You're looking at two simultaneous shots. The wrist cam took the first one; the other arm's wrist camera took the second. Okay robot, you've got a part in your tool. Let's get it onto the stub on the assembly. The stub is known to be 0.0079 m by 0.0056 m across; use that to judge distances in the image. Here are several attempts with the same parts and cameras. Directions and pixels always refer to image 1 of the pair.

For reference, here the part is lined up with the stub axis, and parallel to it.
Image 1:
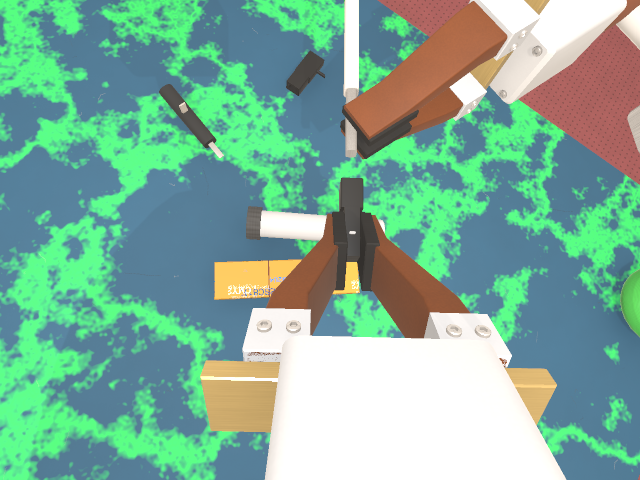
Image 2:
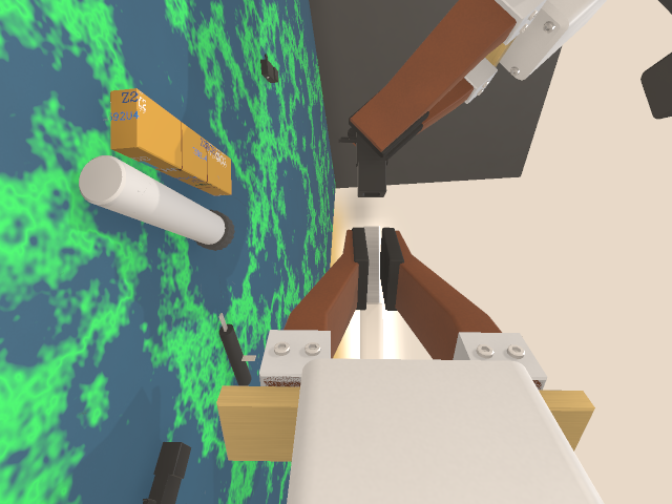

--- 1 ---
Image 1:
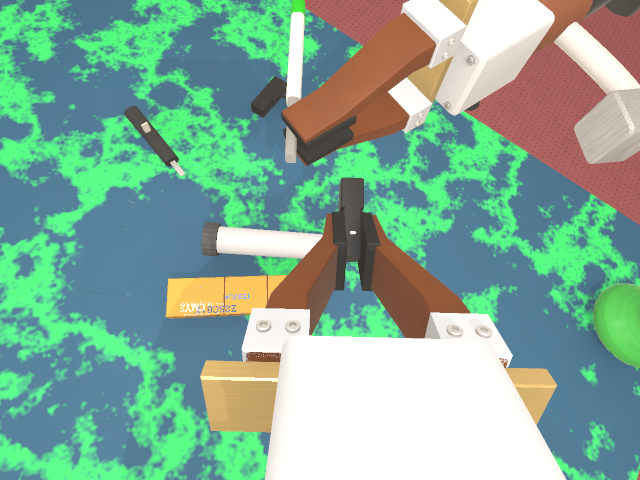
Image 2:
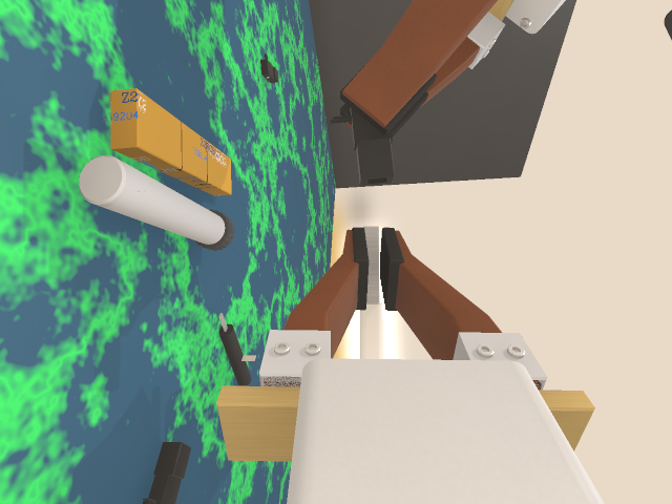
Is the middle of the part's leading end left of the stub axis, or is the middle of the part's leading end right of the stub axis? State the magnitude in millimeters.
Right, 30.9 mm

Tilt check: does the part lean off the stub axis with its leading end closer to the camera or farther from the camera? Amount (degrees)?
Closer, 6°

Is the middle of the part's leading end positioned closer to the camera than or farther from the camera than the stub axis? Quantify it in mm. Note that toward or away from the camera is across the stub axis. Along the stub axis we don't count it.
Farther, 0.9 mm

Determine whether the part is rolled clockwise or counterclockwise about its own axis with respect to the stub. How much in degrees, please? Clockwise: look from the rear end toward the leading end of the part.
Clockwise, 2°

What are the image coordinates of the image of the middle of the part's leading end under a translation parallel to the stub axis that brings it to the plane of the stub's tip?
(350, 160)

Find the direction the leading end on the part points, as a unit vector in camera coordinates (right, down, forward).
[0.02, -0.97, 0.24]

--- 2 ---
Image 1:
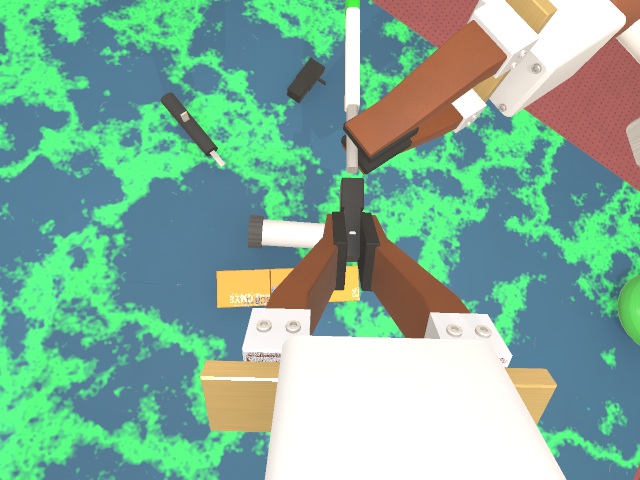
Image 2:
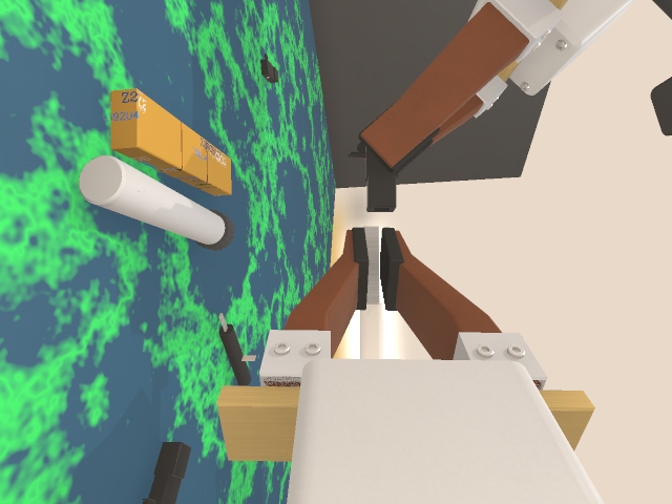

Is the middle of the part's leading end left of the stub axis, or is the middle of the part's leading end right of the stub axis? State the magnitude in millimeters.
Left, 0.2 mm

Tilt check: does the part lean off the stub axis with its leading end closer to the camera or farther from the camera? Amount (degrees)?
0°

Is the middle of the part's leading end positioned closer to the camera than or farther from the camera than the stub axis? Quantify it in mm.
Closer, 4.8 mm

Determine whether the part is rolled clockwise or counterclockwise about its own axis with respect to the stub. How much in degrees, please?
0°

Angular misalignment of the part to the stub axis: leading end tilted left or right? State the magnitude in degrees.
Right, 1°

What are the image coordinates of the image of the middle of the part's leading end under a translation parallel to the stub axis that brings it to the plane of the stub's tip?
(351, 166)

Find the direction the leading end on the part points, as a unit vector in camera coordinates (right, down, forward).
[0.04, -0.97, 0.23]

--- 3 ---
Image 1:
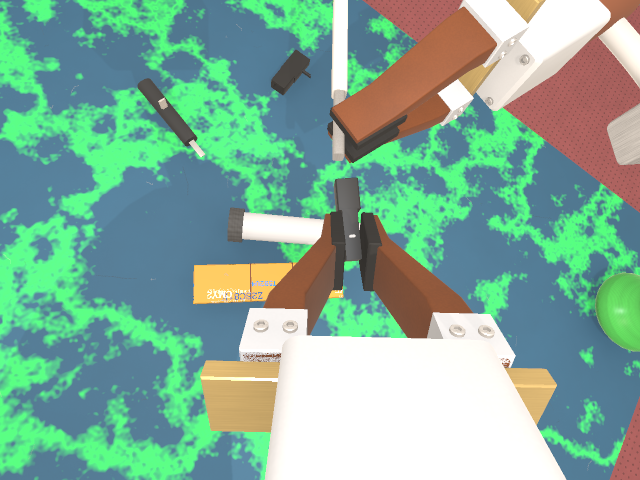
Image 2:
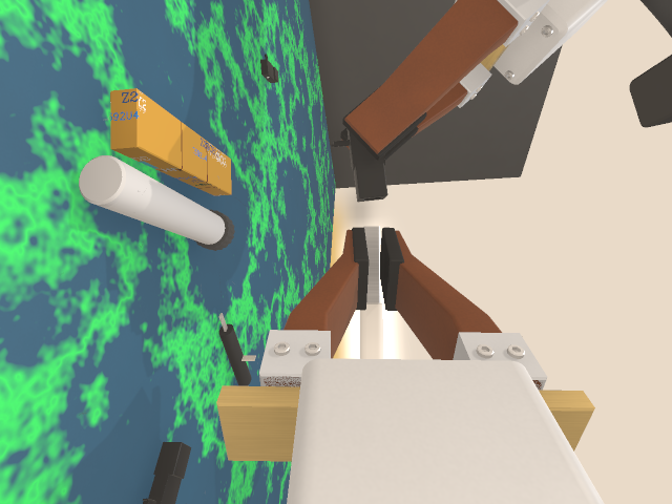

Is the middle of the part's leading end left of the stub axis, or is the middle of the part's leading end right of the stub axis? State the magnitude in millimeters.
Right, 3.6 mm

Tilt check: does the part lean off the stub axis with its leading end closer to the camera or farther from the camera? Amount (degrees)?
Closer, 8°

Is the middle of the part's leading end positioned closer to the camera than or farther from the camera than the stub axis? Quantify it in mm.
Farther, 0.5 mm

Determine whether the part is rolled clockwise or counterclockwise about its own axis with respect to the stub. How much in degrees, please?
Counterclockwise, 3°

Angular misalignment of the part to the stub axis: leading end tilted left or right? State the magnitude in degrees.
Left, 6°

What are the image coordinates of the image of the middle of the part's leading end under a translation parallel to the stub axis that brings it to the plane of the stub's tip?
(345, 157)

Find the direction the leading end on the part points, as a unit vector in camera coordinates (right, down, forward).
[-0.08, -0.99, 0.11]
